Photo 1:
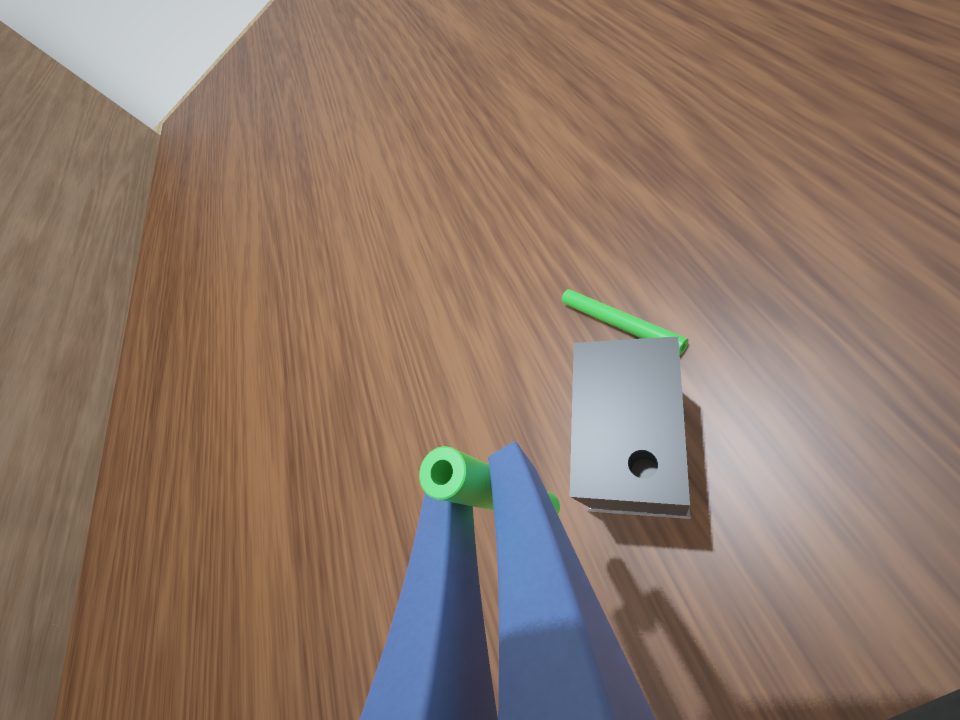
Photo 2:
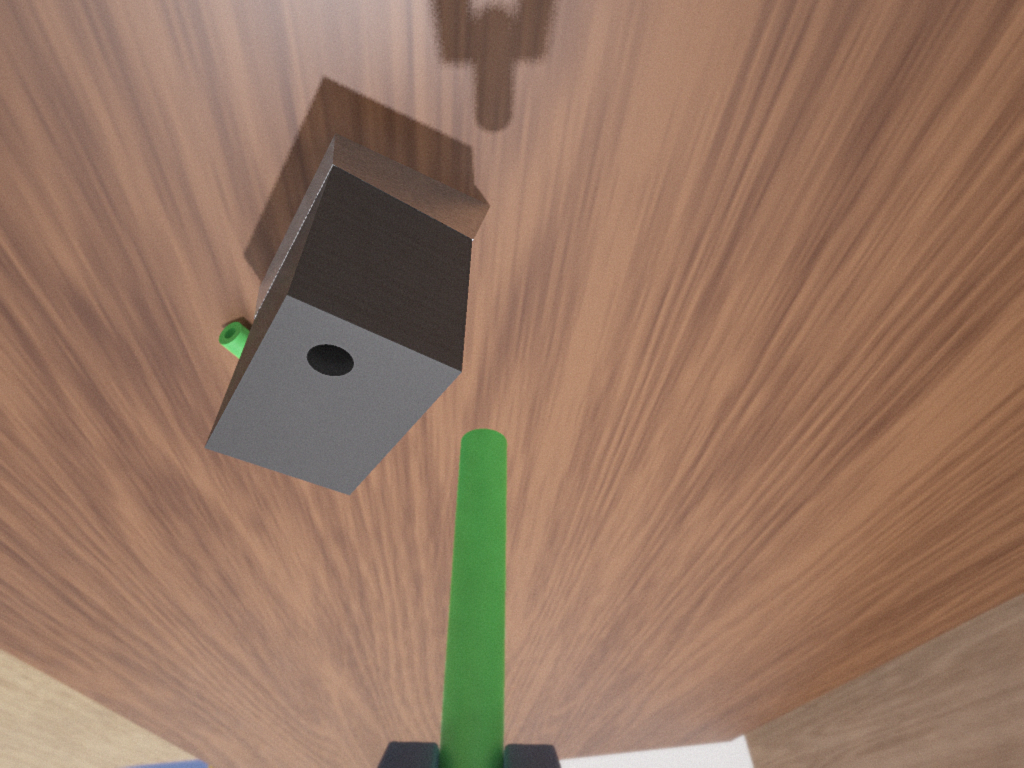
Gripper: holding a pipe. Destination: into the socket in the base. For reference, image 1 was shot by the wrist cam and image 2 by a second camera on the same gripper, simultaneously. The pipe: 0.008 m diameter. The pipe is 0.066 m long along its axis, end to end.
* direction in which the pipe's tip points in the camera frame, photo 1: [0.37, 0.36, 0.85]
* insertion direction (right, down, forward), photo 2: [0.01, -0.75, 0.67]
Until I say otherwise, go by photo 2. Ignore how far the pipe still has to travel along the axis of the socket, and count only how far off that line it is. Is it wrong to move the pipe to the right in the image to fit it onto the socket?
Yes
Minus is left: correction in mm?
-29 mm
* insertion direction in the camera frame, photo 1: [0.37, 0.38, 0.85]
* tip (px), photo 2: (484, 442)
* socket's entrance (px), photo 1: (642, 463)
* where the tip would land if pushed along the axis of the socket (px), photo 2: (487, 363)
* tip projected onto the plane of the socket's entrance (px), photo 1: (560, 511)
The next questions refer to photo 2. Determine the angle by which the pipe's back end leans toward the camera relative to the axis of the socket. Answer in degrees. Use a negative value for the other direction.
1
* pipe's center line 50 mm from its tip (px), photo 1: (480, 484)
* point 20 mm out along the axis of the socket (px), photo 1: (638, 451)
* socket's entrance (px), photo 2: (330, 360)
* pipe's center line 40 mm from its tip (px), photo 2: (474, 689)
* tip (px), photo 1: (546, 506)
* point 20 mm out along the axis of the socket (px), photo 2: (307, 446)
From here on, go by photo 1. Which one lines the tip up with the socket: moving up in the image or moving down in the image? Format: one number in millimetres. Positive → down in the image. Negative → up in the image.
-13
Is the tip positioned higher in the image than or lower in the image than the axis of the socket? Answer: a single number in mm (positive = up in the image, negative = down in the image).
-13
